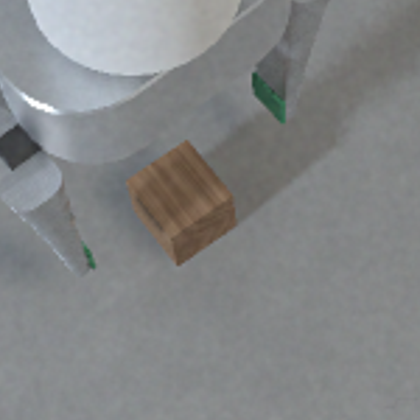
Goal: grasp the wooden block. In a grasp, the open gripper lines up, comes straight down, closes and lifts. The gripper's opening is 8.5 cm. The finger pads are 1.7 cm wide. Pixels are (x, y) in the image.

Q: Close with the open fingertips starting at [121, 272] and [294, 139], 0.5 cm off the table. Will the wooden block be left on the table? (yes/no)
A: no
